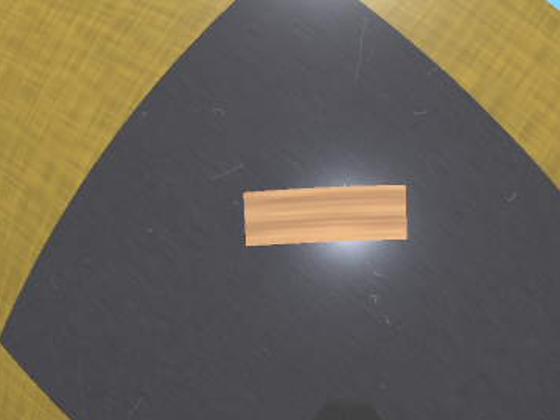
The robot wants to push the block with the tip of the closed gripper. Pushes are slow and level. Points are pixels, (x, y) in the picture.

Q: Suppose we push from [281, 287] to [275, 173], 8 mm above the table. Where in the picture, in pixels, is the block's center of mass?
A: [325, 214]

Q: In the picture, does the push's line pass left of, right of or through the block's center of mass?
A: Left of it

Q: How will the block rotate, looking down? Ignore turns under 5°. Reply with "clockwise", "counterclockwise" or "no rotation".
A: clockwise
